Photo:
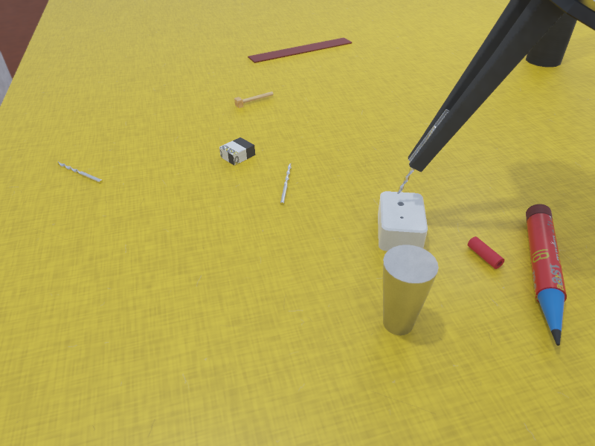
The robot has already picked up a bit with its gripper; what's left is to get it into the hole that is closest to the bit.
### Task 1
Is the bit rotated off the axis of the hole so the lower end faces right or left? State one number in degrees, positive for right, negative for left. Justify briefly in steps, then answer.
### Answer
Lower end at [398, 192]
20 mm back along its center line: [410, 171]
If it were straight, that would be at [402, 169]
The difference has a component of 8.9 px right
At about 1.46 px/mm, that's 8.9 / 1.46 = 6.1 mm
Its top leans asin(6.1 / 20) = 18° that way, so its lower end points left
Answer: -18
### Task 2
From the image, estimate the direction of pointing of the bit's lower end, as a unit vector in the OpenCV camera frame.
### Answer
[-0.30, 0.72, 0.63]
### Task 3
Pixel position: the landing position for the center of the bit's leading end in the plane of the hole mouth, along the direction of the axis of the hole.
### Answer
[396, 201]
